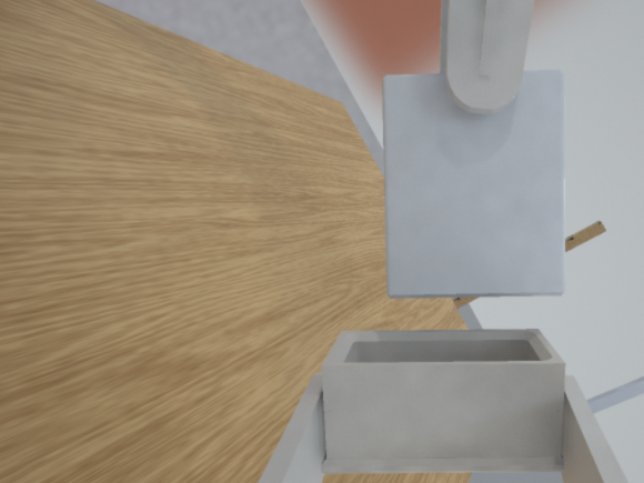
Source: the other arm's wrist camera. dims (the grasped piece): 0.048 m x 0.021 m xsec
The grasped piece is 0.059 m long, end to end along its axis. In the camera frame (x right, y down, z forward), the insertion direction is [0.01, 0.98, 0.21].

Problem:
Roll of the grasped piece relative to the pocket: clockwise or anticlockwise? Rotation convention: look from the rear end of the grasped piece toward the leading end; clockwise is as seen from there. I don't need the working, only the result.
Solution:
clockwise
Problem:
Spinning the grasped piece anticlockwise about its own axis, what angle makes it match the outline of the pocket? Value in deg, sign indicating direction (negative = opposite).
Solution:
2
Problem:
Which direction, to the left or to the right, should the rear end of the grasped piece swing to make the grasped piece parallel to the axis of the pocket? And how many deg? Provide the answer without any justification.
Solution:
1 degree right
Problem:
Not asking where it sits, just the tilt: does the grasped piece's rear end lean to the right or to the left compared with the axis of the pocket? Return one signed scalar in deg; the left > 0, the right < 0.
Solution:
1
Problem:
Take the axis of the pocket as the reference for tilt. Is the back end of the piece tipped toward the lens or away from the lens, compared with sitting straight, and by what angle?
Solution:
Away from the lens, 10°
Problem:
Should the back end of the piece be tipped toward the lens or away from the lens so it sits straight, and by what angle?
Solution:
Toward the lens, 10°
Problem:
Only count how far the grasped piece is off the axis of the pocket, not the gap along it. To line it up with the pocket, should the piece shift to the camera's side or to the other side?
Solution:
the camera's side
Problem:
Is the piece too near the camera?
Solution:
No
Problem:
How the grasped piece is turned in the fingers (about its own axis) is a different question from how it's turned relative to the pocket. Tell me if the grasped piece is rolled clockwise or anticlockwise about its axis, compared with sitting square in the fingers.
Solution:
clockwise
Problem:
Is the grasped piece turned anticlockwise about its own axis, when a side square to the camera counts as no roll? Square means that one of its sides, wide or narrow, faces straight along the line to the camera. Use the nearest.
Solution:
yes
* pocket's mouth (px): (441, 345)
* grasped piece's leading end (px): (473, 295)
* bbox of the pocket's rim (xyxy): [340, 332, 545, 360]
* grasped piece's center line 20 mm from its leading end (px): (472, 225)
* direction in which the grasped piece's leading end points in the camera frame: [0.02, 1.00, 0.04]
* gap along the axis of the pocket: 9.4 mm
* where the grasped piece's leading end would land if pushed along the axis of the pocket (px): (473, 327)
